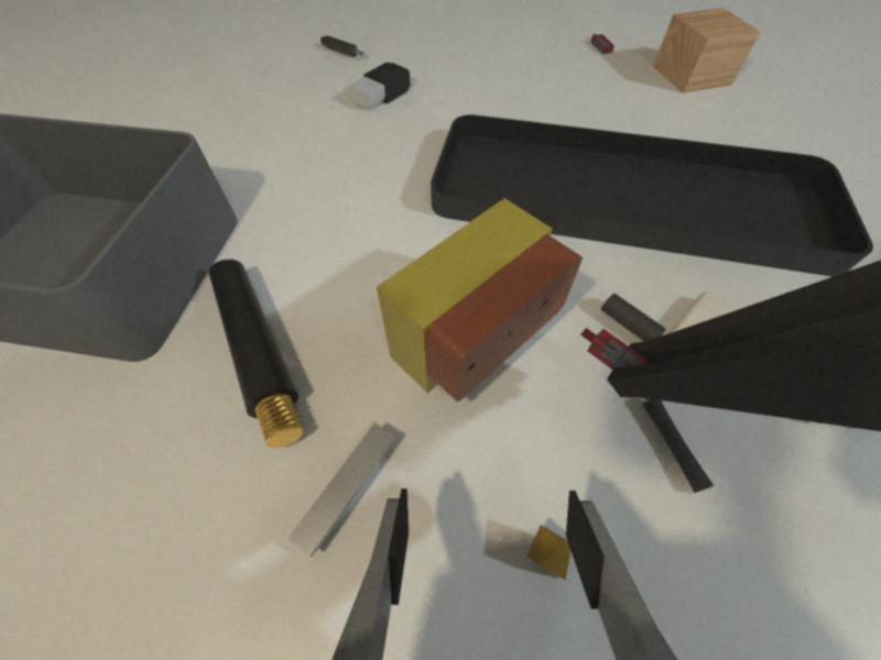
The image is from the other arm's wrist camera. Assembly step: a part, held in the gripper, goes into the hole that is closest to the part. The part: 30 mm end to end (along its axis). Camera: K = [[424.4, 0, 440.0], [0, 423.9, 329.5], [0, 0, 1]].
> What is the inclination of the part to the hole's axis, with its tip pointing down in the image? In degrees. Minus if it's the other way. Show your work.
Tip at x=583, y=331
20 mm back along its center line: x=625, y=361
If it were straight, that would be at x=625, y=361
The difference has a component of 0.1 px down in the image
At about 2.58 px/mm, that's 0.1 / 2.58 = 0.0 mm
Its tail end leans asin(0.0 / 20) = 0° that way
Answer: 0

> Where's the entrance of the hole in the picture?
x=544, y=302

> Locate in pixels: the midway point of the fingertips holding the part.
x=625, y=369

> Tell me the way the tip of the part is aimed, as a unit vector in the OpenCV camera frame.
[-0.69, -0.61, 0.40]

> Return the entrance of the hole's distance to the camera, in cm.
19.0 cm

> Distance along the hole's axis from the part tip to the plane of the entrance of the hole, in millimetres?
20.3 mm

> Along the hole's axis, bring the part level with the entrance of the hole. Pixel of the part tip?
x=544, y=302
